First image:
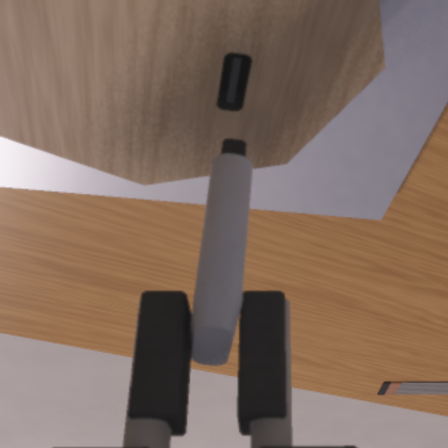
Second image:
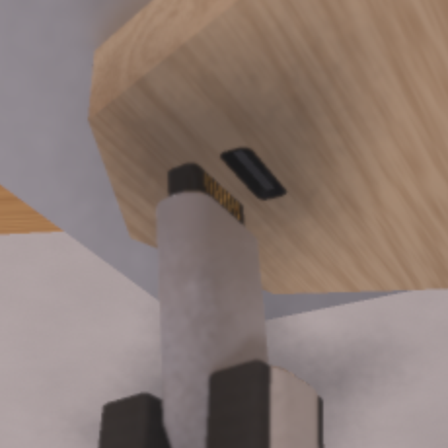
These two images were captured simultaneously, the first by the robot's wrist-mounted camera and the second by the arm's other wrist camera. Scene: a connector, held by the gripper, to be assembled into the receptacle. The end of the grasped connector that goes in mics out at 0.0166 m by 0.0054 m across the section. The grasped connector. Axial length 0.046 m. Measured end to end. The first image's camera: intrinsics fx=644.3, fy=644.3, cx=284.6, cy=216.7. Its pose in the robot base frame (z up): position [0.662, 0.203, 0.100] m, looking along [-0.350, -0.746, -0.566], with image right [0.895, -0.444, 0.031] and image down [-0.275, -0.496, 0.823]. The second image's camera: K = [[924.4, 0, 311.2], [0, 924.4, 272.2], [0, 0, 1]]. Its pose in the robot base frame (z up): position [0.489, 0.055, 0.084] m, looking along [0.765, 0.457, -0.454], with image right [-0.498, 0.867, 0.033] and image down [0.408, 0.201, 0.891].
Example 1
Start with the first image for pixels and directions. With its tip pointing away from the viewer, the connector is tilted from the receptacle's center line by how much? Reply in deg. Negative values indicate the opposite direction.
2
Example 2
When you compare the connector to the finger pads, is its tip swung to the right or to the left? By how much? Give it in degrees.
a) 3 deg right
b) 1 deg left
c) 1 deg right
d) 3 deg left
a
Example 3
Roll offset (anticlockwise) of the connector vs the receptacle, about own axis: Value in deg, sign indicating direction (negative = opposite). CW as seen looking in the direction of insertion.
2
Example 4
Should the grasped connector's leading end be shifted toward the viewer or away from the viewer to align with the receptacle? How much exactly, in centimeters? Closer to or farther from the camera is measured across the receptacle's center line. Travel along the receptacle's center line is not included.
toward, 1.44 cm
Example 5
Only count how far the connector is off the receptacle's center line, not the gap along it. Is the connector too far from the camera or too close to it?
Too far from the camera, by 14.4 mm.
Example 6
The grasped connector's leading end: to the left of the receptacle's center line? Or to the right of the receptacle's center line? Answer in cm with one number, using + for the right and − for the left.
-0.01
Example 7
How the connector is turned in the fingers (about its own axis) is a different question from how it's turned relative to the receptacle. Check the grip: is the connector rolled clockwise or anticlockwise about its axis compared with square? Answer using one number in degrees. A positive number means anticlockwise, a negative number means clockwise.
-8
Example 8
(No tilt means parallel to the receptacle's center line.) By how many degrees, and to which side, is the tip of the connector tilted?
4° to the right
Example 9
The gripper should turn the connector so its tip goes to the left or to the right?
So the tip goes to the left.
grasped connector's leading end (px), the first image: (231,163)
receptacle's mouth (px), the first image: (233,83)
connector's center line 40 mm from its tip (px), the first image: (214,320)
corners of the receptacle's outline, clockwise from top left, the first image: (224,51), (253,55), (241,112), (215,109)
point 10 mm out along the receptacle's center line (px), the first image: (233,117)
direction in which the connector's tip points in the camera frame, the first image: [0.03, -0.80, 0.60]
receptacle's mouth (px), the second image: (254,174)
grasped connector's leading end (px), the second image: (206,189)
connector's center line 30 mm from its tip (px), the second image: (218,367)
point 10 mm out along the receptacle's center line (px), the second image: (254,224)
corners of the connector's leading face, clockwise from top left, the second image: (163,170), (194,159), (246,207), (217,217)
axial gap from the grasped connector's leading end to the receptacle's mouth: 1.07 cm
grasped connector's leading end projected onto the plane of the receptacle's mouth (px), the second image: (207,133)
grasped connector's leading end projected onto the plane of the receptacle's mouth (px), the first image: (232,128)
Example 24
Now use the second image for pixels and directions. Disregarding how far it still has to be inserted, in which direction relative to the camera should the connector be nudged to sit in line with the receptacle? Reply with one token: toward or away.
away
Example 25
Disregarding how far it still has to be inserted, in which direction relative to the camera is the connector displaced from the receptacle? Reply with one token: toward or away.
toward
